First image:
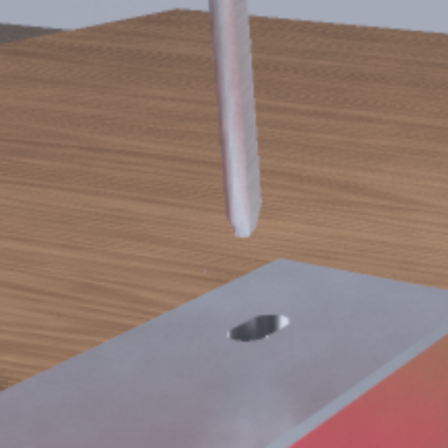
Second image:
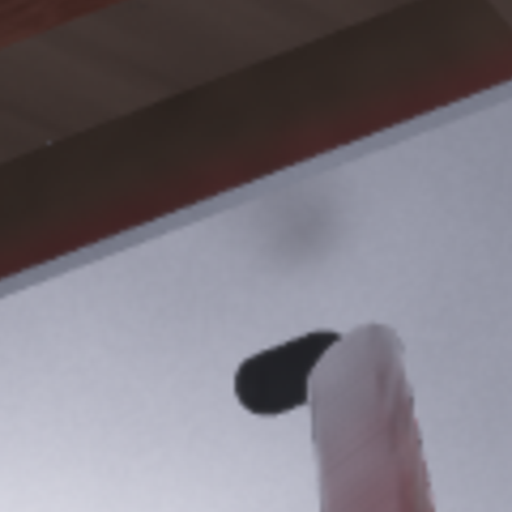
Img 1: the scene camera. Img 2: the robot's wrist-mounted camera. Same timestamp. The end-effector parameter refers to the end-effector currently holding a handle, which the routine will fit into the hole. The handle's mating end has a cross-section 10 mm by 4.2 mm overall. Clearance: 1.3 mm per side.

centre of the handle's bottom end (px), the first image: (245, 230)
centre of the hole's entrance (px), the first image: (258, 327)
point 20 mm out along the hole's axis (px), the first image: (254, 214)
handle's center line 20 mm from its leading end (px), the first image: (237, 119)
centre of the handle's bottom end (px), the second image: (351, 346)
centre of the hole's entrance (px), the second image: (295, 373)
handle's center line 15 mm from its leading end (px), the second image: (362, 419)
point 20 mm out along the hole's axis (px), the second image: (321, 455)
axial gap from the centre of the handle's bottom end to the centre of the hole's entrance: 14 mm
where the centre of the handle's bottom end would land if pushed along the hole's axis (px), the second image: (330, 292)
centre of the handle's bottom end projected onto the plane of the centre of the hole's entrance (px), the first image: (248, 309)
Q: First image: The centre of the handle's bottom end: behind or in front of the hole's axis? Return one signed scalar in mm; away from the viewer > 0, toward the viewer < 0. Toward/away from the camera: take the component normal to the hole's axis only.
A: 9
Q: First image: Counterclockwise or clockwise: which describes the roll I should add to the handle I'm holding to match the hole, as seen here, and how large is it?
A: Clockwise, 20°.
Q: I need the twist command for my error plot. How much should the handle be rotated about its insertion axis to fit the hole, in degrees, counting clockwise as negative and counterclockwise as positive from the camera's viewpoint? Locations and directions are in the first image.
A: -20°
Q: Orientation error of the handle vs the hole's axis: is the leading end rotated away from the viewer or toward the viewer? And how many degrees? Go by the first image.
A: 5° away
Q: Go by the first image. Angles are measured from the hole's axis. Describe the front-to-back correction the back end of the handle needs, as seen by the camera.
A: Leaning away from the camera
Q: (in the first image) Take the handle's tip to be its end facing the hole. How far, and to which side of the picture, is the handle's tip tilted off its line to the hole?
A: 2° to the right
